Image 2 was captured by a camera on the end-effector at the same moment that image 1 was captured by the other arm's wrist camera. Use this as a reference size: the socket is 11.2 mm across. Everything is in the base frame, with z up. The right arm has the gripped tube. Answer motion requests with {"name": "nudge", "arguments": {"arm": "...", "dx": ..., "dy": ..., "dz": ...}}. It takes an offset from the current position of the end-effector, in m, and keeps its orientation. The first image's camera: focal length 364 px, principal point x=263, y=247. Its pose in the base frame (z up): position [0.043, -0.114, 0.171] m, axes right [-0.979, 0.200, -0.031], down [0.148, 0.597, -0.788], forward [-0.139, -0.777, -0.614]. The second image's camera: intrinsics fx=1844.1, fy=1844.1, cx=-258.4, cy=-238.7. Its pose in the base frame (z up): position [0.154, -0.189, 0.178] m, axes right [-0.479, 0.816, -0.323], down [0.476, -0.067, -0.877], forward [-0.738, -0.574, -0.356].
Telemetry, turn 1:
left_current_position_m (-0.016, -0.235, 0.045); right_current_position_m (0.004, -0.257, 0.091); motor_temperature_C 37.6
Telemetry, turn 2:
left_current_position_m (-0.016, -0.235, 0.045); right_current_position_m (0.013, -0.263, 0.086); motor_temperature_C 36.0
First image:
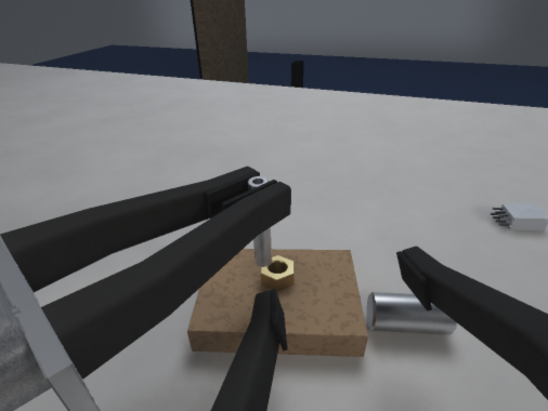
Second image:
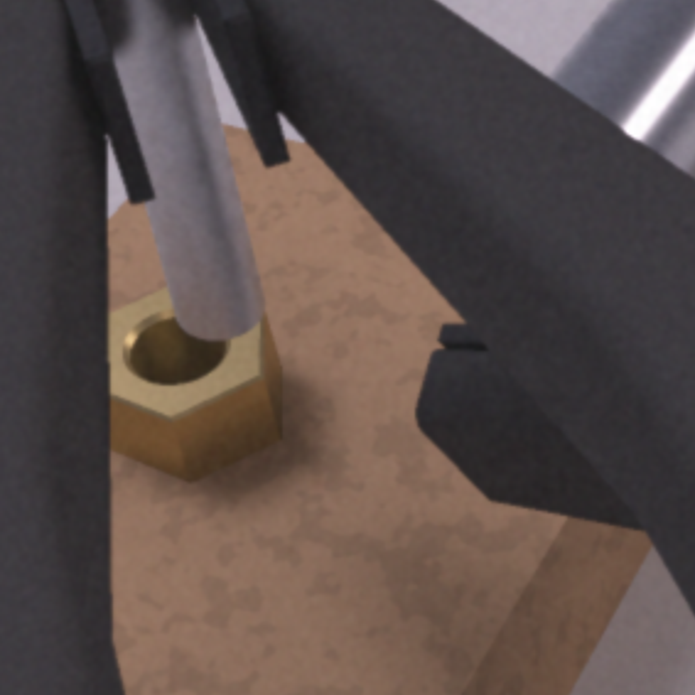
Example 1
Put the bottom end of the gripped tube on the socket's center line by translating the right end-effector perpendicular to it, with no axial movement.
{"name": "nudge", "arguments": {"arm": "right", "dx": -0.011, "dy": -0.012, "dz": 0.000}}

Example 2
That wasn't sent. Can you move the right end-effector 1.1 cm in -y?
{"name": "nudge", "arguments": {"arm": "right", "dx": 0.000, "dy": -0.011, "dz": 0.000}}

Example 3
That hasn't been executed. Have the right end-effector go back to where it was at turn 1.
{"name": "nudge", "arguments": {"arm": "right", "dx": -0.009, "dy": 0.006, "dz": 0.005}}
